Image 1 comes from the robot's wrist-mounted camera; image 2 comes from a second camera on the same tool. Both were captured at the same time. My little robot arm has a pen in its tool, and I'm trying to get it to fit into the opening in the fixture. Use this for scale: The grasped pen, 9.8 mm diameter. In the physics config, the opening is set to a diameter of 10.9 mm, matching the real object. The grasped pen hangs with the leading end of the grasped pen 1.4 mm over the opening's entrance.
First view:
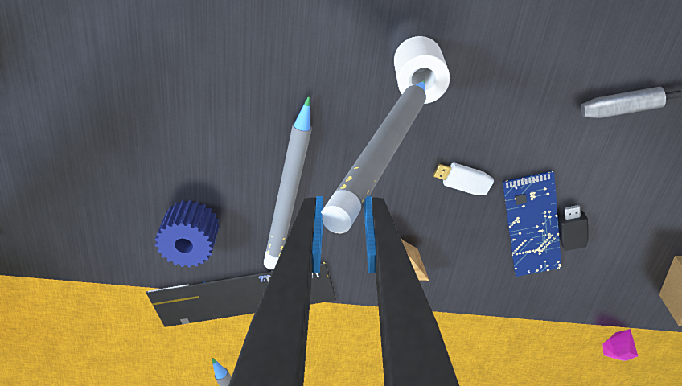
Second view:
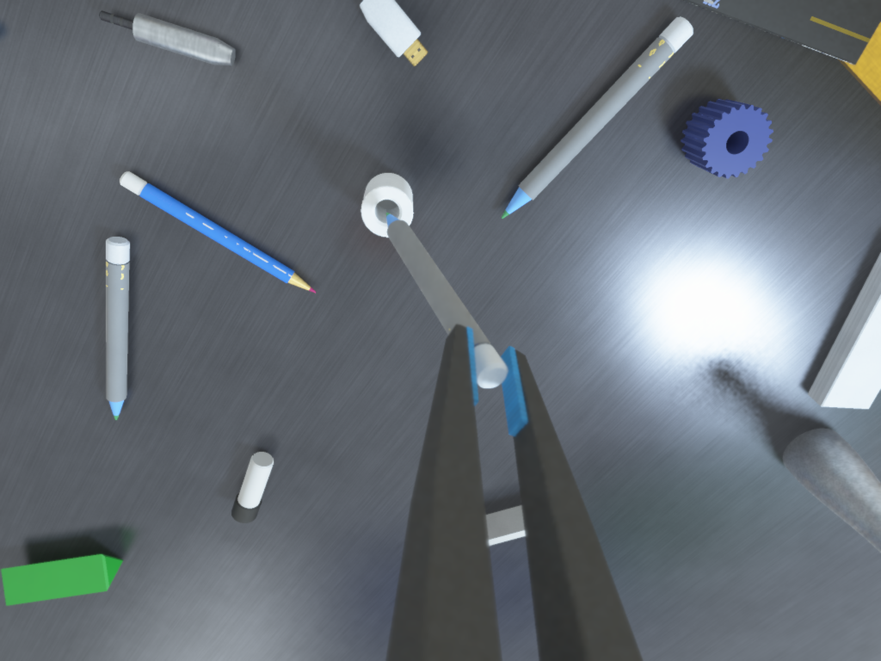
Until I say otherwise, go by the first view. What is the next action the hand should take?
Tilt the pen's back end 19 degrees to the right and 7 degrees further from the camera, pivoting on its leading end. Then guide it straight in.
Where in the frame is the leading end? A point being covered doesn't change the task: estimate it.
(424, 81)
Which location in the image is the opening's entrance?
(423, 80)
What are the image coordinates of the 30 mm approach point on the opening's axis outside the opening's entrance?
(432, 110)
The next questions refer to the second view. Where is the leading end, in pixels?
(387, 213)
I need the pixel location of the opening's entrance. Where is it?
(387, 212)
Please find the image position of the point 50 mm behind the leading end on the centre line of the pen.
(425, 272)
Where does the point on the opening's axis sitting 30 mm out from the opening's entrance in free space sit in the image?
(384, 235)
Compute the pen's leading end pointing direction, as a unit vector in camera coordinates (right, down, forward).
[-0.36, -0.59, 0.72]
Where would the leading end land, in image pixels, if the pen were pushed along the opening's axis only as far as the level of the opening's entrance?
(387, 212)
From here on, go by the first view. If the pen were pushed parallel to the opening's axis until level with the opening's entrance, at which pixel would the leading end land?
(423, 80)
